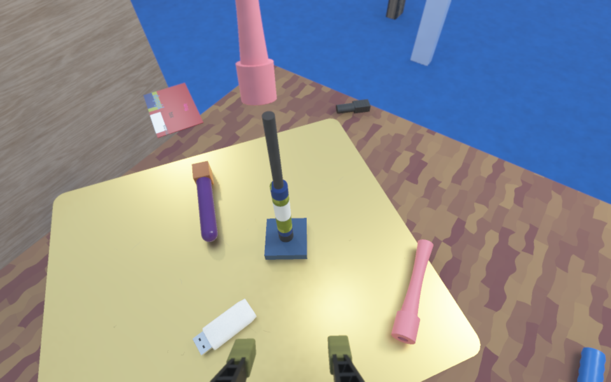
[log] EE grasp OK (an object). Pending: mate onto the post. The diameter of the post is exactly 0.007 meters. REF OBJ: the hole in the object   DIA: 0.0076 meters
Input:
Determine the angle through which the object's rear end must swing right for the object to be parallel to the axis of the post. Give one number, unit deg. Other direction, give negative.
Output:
-2
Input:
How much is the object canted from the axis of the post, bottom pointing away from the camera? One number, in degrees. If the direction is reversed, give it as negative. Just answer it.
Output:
-21
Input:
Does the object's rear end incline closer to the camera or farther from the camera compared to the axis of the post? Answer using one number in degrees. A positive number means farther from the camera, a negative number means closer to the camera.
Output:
21
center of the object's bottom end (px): (259, 99)
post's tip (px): (268, 115)
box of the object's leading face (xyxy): [241, 94, 276, 105]
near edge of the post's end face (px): (269, 119)
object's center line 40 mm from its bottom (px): (247, 6)
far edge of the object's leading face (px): (258, 94)
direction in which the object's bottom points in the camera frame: [0.04, 0.83, 0.56]
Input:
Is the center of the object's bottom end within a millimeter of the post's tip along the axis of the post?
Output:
no
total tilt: 21°
